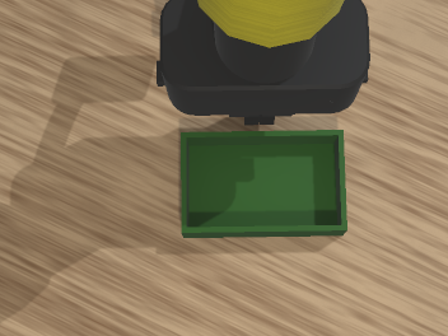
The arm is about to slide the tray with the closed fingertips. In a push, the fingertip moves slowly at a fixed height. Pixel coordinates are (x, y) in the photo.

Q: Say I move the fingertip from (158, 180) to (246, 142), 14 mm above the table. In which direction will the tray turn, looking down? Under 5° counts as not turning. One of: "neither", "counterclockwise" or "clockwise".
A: clockwise
